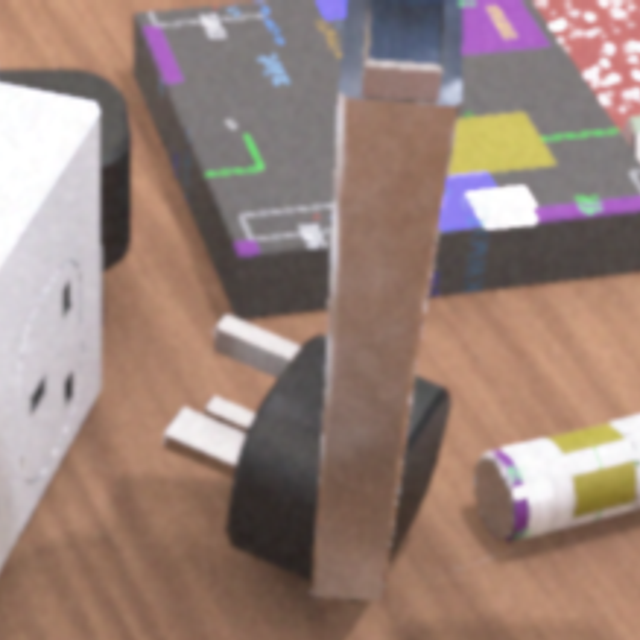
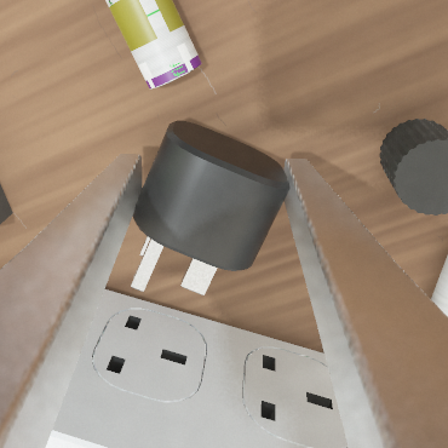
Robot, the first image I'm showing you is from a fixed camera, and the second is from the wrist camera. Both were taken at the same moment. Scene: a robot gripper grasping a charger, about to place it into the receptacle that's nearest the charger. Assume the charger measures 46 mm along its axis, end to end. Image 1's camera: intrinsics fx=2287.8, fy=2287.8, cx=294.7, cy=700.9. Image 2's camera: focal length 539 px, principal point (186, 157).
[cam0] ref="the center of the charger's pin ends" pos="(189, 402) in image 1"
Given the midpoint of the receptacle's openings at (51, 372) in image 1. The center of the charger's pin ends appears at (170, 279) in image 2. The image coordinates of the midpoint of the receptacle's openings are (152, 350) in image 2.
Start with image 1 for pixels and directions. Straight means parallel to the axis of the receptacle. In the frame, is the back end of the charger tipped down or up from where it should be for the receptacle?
down
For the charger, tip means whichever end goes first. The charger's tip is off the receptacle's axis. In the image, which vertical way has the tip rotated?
Up
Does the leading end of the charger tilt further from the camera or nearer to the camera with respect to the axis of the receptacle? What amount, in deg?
Further, 2.6°
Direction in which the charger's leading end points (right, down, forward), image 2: [-0.39, 0.89, 0.24]
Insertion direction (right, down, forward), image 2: [-0.22, 0.91, 0.34]
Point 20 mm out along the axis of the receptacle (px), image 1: (149, 394)
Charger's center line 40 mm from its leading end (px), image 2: (221, 167)
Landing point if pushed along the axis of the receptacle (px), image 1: (51, 372)
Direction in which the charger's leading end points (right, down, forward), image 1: [-0.89, -0.41, 0.17]
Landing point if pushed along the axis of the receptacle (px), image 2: (152, 350)
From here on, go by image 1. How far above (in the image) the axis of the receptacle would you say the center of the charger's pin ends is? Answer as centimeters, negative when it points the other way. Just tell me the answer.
0.0
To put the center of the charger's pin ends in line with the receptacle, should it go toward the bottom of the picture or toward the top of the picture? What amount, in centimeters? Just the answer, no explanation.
0.0 cm
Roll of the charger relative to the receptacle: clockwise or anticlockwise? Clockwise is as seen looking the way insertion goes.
Anticlockwise
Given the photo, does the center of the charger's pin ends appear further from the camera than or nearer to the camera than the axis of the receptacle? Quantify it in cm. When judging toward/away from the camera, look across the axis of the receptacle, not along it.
0.0 cm
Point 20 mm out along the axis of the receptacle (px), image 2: (164, 301)
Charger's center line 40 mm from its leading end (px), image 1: (377, 485)
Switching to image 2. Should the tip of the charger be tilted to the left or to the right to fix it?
The tip should be tilted to the right.
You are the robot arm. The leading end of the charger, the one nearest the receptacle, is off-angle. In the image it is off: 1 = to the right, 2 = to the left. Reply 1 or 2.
2
